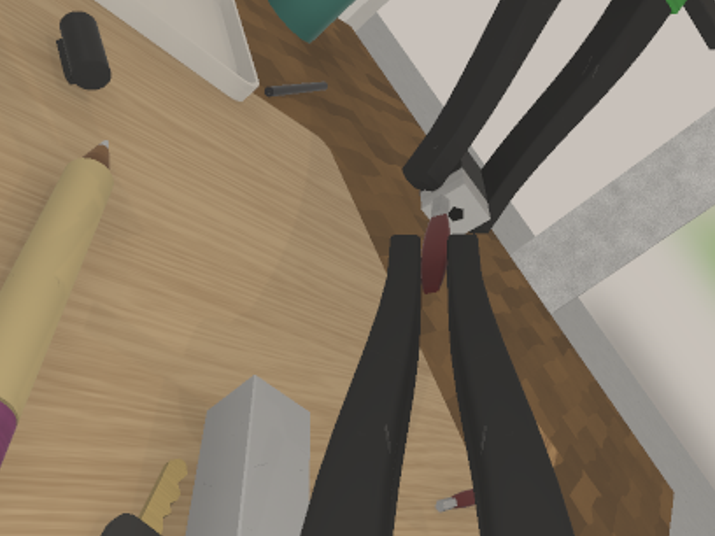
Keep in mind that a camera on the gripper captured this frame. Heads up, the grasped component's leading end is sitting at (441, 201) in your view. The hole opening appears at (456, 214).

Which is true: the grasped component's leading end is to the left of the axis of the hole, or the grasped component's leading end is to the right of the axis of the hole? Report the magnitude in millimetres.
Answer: 4.0 mm left
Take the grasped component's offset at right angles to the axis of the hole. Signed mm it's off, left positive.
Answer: 4.0 mm
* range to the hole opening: 22.3 cm
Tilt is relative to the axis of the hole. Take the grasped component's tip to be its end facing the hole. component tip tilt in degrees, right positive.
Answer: 4
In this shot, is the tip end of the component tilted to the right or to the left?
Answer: It's tilted to the right.
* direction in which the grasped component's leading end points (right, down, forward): [0.10, -0.49, 0.87]
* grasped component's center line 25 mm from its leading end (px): (437, 238)
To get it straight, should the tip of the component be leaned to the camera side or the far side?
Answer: Lean it 9° to the camera side.
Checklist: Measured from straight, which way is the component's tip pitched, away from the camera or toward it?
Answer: The tip is pitched 9° away from the camera.
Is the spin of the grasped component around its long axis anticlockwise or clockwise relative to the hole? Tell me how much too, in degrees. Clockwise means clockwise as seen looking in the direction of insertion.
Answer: Unclear from this view: probably between 23 degrees clockwise and 7 degrees anticlockwise. A closer look or another angle would help.
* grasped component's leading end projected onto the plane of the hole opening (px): (440, 193)
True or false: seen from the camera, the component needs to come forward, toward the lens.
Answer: False
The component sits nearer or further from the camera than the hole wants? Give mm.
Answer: Nearer, 8.0 mm.
